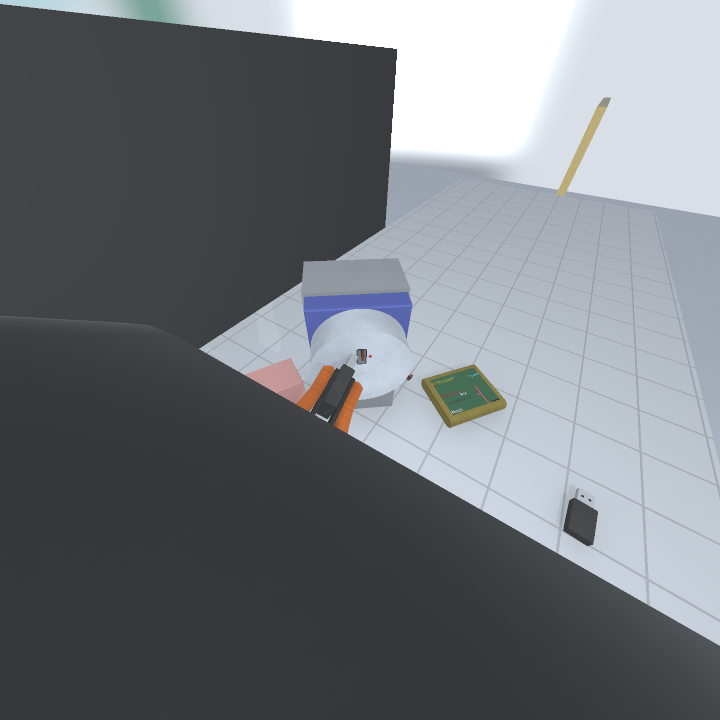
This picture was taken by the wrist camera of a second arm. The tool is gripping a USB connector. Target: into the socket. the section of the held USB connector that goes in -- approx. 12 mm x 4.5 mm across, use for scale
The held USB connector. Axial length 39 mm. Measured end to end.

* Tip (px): (352, 359)
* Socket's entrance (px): (361, 356)
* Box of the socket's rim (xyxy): [357, 349, 365, 363]
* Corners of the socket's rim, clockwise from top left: (357, 349), (365, 349), (365, 363), (357, 363)
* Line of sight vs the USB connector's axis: 51°
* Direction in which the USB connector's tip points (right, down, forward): [0.33, -0.69, 0.64]
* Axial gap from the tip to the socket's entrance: 2.0 mm
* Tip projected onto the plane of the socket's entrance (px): (351, 357)

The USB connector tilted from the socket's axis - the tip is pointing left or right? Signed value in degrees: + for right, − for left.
+26

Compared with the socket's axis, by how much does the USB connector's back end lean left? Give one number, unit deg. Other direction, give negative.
+26

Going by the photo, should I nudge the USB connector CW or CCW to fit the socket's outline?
Nudge it 24° CCW.

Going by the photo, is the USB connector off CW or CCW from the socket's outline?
It's off 24° CW.
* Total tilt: 26°
